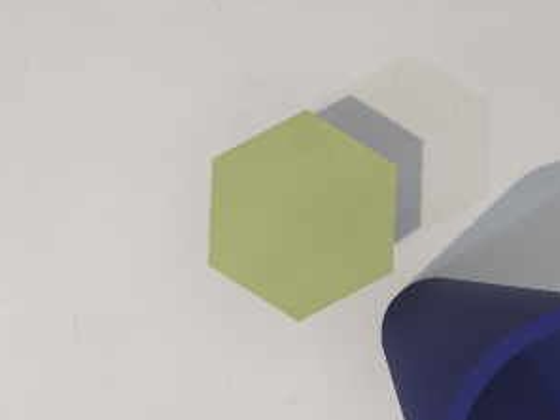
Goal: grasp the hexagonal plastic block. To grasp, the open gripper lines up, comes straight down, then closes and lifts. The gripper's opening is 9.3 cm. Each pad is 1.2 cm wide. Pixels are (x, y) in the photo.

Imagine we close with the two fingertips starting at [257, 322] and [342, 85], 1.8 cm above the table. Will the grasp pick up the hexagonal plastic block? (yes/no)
yes
